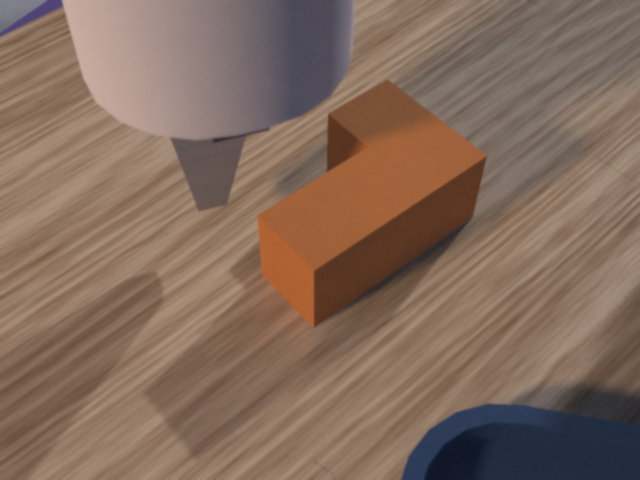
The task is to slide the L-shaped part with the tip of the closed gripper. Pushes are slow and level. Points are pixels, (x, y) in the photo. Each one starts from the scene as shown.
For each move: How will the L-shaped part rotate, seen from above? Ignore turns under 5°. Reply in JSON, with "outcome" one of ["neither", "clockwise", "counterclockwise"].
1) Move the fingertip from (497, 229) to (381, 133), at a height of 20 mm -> {"outcome": "counterclockwise"}
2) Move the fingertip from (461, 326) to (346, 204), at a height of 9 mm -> {"outcome": "clockwise"}
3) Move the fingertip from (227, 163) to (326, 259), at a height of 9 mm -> {"outcome": "counterclockwise"}
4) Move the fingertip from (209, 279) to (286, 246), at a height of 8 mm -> {"outcome": "neither"}
